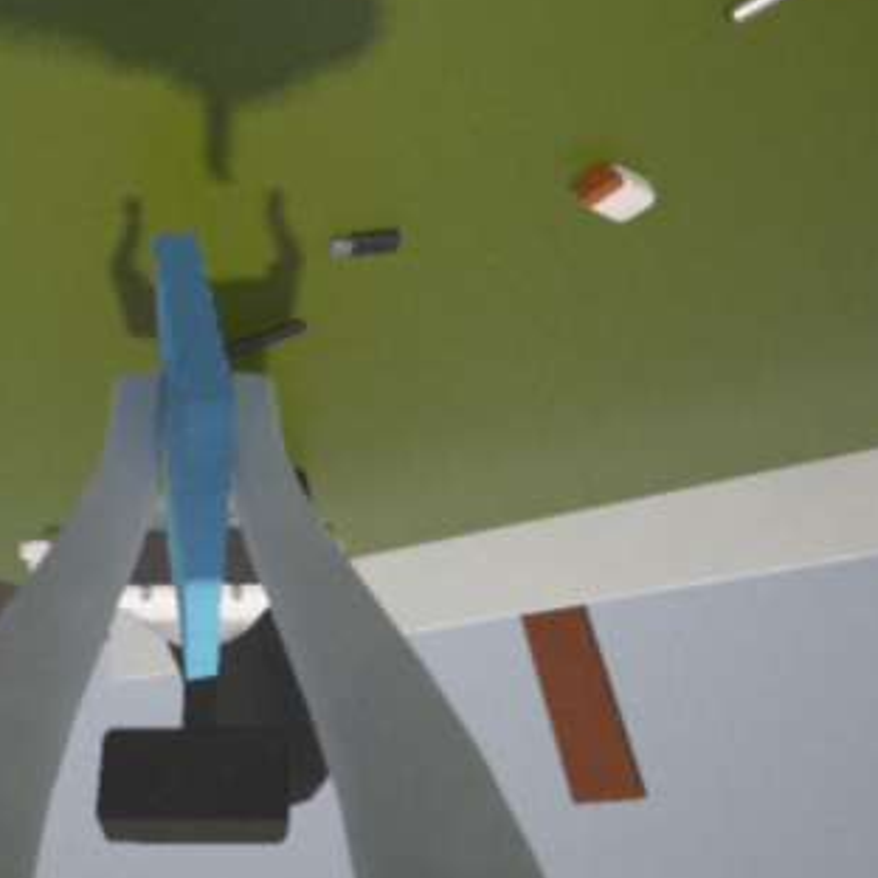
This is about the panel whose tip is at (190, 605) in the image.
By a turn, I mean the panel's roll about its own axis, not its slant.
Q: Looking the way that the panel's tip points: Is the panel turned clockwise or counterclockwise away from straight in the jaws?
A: counterclockwise
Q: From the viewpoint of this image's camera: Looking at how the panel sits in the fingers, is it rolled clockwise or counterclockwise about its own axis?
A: counterclockwise
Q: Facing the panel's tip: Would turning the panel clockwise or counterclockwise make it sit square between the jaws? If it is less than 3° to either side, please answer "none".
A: counterclockwise
